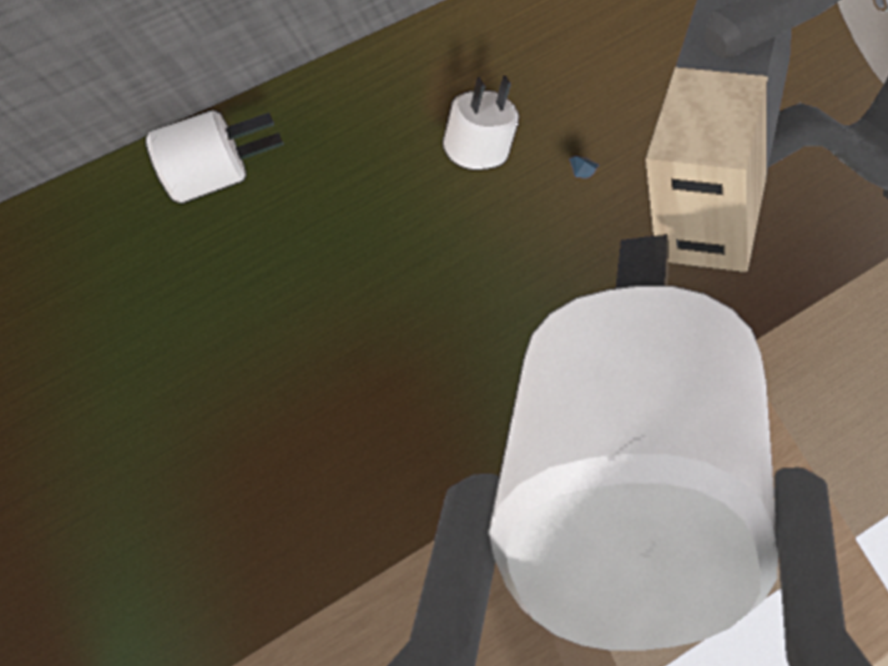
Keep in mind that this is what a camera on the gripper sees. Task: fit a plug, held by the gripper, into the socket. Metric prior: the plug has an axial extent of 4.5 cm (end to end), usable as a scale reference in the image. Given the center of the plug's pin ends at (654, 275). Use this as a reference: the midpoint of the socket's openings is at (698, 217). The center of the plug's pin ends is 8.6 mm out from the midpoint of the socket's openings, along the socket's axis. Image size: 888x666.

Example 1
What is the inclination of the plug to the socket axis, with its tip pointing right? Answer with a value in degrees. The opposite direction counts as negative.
-8.1

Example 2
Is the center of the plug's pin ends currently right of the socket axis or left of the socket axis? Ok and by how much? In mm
left, 3.9 mm

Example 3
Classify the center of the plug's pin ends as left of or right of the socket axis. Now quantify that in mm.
left, 3.9 mm

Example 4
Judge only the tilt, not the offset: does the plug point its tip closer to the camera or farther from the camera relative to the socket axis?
farther

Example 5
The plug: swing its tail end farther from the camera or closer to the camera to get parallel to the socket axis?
farther

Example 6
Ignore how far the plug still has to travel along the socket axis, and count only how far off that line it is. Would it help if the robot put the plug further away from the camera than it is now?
No

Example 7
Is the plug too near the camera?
No

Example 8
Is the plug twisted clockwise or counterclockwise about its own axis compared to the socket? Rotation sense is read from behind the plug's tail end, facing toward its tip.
counterclockwise

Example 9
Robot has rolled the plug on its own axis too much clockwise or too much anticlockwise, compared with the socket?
anticlockwise

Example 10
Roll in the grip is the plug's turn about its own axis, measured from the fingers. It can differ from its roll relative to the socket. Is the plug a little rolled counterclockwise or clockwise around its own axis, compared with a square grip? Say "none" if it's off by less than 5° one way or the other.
counterclockwise
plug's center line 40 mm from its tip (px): (638, 528)
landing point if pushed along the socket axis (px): (667, 228)
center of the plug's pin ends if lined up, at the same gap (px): (686, 265)
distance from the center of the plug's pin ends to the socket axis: 5.6 mm
